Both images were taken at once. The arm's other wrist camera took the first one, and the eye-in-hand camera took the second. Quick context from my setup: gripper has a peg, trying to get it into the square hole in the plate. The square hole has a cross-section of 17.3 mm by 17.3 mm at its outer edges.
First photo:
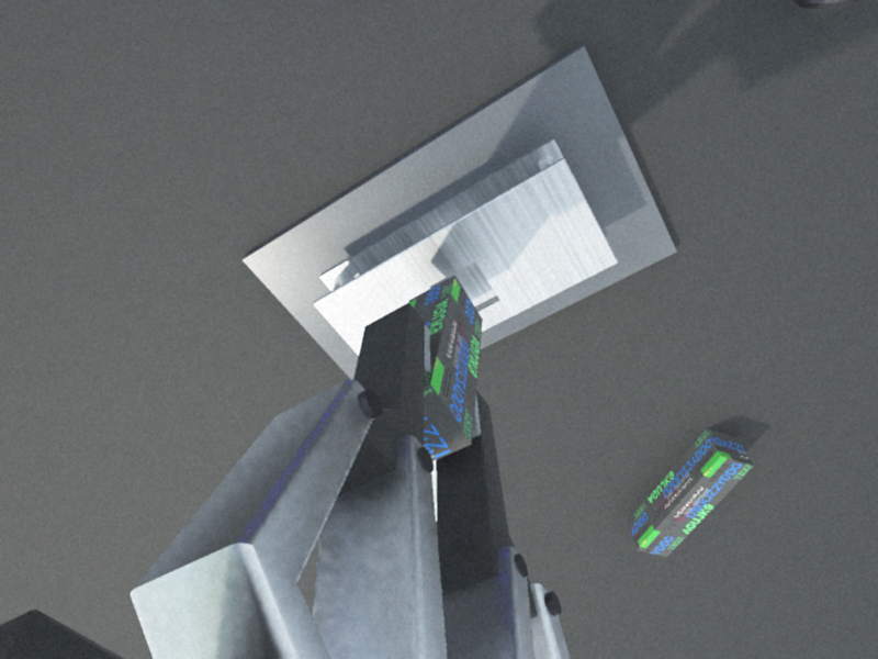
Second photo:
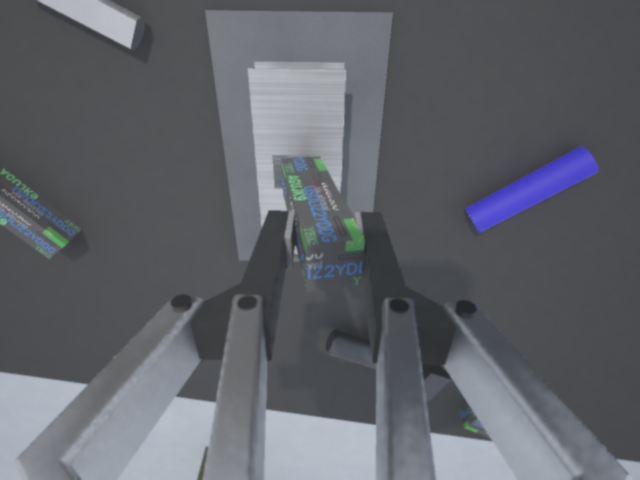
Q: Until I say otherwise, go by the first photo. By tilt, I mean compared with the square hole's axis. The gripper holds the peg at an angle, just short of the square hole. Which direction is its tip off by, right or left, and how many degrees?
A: Right, 6 degrees

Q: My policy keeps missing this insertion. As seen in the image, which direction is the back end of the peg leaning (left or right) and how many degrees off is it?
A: Left, 6 degrees

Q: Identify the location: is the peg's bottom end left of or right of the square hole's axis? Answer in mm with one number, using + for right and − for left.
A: -6.5

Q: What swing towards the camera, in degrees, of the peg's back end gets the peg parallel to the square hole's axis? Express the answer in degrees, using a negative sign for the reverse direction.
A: -11

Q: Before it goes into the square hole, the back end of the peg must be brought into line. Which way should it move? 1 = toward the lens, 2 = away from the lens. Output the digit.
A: 2

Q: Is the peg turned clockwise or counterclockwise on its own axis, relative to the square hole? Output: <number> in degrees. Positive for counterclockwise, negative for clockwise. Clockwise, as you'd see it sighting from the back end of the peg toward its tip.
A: 0

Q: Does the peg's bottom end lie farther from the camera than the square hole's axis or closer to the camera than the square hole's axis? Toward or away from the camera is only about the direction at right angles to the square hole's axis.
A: closer

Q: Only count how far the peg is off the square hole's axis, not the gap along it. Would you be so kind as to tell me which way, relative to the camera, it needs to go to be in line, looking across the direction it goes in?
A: Away from the camera
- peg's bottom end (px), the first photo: (445, 309)
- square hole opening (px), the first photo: (465, 293)
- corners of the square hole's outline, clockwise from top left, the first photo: (429, 286), (474, 261), (500, 300), (456, 323)
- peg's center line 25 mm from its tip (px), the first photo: (437, 344)
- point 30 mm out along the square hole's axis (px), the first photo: (470, 347)
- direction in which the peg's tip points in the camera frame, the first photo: [0.10, -0.41, 0.90]
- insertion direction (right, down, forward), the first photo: [-0.02, -0.57, 0.82]
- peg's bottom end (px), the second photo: (301, 175)
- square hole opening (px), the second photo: (291, 172)
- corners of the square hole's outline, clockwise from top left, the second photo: (272, 155), (309, 155), (309, 189), (274, 188)
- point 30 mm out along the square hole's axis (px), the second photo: (285, 202)
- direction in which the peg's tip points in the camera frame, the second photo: [-0.19, -0.54, 0.82]
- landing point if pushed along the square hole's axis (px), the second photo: (302, 164)
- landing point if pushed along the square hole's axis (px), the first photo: (444, 287)

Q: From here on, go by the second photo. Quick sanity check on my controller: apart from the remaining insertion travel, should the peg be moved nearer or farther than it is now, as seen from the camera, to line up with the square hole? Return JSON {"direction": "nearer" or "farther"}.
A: {"direction": "farther"}
